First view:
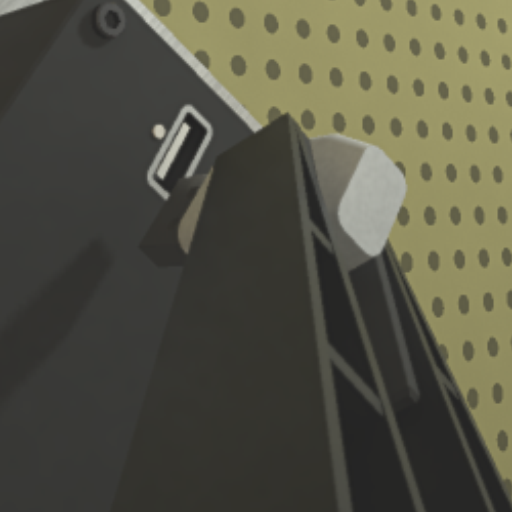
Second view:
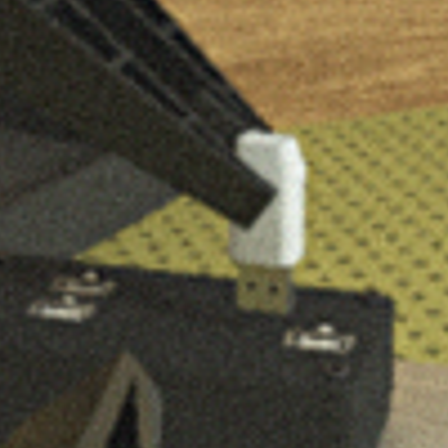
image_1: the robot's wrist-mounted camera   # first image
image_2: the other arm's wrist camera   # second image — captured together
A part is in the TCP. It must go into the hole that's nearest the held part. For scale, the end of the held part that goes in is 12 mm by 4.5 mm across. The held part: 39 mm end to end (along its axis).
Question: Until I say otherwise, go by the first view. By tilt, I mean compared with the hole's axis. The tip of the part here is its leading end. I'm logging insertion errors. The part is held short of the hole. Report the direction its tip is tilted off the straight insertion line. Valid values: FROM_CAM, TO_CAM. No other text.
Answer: FROM_CAM

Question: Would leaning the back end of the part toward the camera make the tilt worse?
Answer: Yes

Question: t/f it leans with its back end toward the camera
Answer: true

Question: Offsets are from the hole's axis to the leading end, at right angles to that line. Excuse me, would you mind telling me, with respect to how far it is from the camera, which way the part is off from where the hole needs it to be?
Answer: Too near the camera

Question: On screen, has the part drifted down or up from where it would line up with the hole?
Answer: Down

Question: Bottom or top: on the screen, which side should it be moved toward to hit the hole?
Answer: top

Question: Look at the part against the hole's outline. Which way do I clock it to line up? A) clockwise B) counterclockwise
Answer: B

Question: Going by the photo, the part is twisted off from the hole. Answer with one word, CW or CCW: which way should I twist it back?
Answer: CCW

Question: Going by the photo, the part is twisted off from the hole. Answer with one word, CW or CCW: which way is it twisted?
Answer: CW

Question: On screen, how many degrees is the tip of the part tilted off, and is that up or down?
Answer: 3.0°, down

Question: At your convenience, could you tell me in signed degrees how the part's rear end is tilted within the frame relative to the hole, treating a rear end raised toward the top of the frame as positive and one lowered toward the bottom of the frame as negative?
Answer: +3.0°
